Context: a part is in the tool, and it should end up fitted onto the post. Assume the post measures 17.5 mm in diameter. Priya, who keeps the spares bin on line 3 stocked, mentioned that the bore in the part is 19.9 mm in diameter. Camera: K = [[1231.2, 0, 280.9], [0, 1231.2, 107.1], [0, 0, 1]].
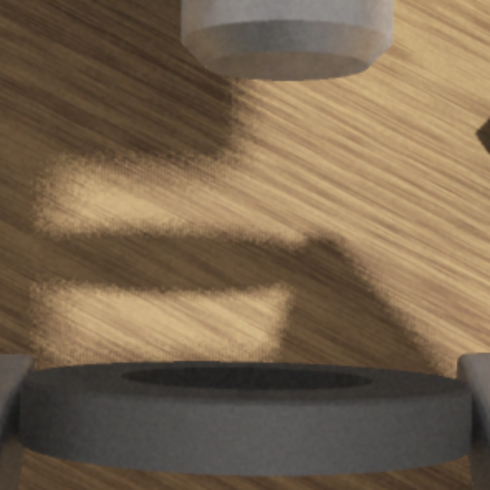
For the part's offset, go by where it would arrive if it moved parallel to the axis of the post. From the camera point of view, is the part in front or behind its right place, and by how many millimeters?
In front, 1 mm
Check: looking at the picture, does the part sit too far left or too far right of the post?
Too far left
